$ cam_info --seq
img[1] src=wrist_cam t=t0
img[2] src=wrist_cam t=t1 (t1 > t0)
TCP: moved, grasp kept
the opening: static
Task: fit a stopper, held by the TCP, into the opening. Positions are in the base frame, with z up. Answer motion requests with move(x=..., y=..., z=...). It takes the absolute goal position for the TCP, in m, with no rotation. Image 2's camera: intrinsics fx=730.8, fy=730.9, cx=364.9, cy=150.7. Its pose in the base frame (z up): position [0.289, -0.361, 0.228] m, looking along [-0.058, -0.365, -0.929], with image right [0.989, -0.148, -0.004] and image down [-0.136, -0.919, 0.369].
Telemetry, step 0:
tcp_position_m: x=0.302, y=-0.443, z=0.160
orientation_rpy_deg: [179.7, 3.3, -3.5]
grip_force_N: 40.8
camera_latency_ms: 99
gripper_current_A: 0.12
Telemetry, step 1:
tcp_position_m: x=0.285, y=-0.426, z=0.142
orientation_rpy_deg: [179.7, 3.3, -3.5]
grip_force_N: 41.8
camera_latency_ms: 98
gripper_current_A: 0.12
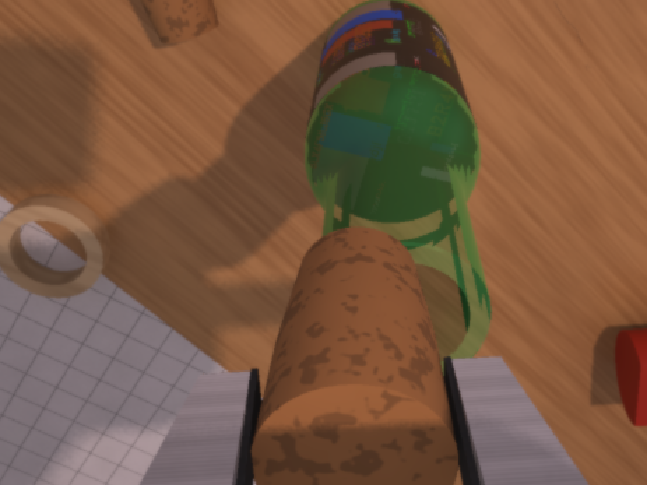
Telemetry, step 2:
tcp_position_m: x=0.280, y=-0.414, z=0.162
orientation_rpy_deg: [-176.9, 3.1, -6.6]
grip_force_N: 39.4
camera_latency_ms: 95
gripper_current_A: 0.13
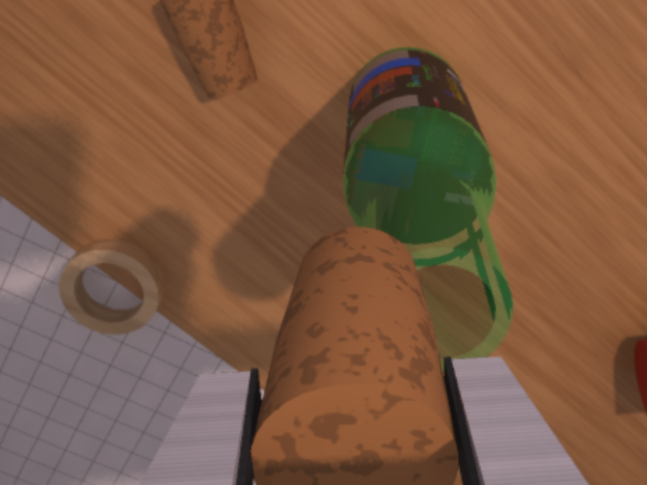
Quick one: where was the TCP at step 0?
x=0.302, y=-0.443, z=0.160
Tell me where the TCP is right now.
x=0.280, y=-0.414, z=0.162
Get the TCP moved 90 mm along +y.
move(x=0.280, y=-0.324, z=0.162)
